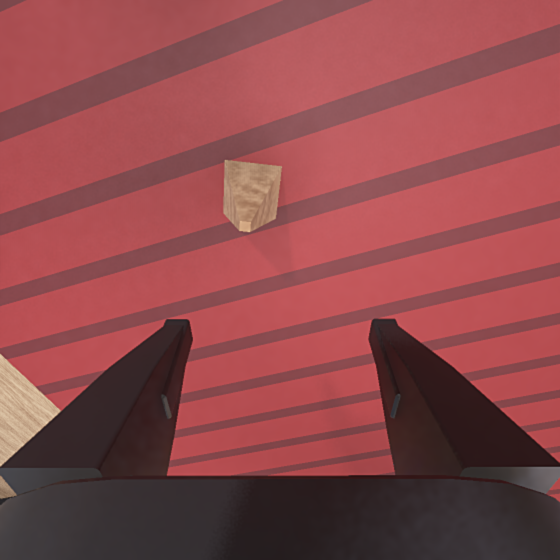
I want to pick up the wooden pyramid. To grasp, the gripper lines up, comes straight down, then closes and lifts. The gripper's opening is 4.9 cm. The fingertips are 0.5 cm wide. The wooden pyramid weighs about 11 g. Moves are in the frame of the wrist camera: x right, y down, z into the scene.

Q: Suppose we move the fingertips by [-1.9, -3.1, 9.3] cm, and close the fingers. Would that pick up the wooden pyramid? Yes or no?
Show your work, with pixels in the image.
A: Open fingertips: [199, 247] and [291, 246]
Their height above the table: 2.9 cm
Way in: clear.
Between the pads: nothing. They close 1.0 cm to the side of it.
Answer: No

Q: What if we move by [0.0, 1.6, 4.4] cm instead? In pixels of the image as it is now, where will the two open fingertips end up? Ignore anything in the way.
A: [218, 353] and [342, 353]

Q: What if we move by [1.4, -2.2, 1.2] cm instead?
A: [245, 254] and [403, 253]

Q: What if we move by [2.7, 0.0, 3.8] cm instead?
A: [287, 315] and [416, 315]

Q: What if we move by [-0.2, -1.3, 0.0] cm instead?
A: [183, 281] and [360, 281]

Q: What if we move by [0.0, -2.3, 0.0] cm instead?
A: [191, 244] and [369, 244]

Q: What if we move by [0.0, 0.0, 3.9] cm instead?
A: [216, 315] and [344, 315]

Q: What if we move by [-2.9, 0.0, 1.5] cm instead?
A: [113, 323] and [267, 322]
